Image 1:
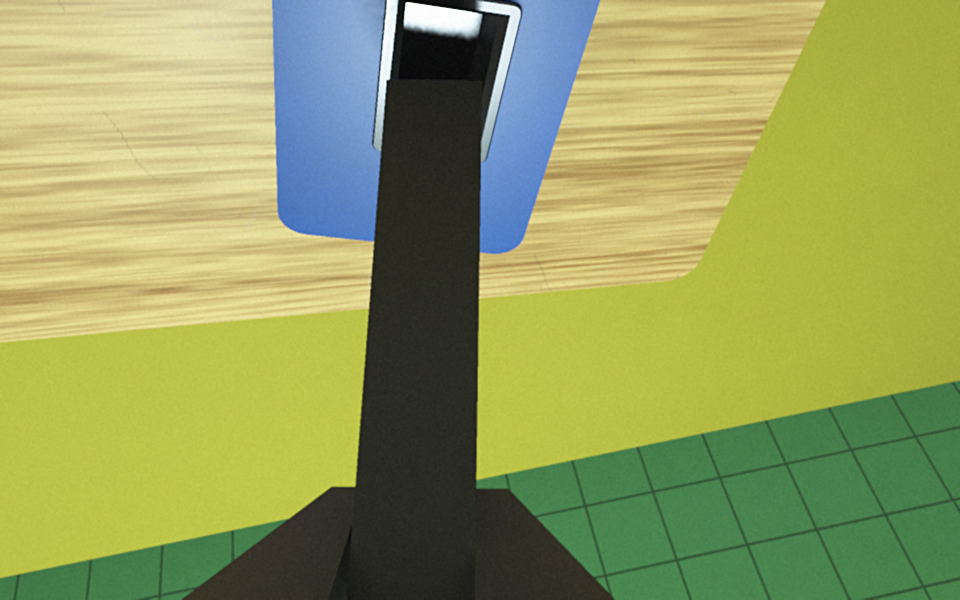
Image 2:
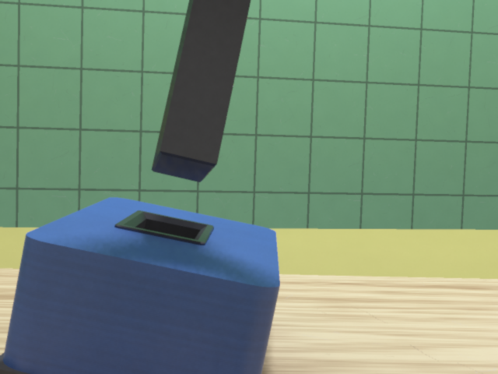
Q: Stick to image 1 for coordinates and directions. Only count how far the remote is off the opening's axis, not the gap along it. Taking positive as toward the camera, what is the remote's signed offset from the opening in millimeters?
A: +2.5 mm

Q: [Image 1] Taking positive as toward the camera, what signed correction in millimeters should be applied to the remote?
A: -2.5 mm

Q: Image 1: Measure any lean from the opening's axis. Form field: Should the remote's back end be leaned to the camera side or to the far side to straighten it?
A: The back end should be leaned 15° to the camera side.

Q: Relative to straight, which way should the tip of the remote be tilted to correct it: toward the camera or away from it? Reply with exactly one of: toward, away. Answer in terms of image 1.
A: away

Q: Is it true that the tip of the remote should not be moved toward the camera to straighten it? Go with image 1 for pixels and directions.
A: Yes

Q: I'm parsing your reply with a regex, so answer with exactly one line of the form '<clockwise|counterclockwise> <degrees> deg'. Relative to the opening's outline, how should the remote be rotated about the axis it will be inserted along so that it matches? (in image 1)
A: clockwise 10 deg

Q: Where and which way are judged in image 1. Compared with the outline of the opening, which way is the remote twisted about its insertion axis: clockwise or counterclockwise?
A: It's twisted counterclockwise.

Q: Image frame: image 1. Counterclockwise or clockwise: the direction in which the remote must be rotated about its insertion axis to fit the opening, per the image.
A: clockwise

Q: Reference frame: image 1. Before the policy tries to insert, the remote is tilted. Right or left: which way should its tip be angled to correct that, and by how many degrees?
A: Left, 2 degrees

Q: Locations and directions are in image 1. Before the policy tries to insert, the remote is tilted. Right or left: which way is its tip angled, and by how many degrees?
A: Right, 2 degrees

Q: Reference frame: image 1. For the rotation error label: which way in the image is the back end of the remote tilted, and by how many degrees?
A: Left, 2°

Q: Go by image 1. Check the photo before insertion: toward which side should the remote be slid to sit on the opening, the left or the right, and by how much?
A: The right, 0.7 mm

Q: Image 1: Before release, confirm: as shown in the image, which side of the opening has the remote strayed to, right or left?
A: Left

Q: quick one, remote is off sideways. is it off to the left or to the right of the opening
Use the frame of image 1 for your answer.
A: to the left
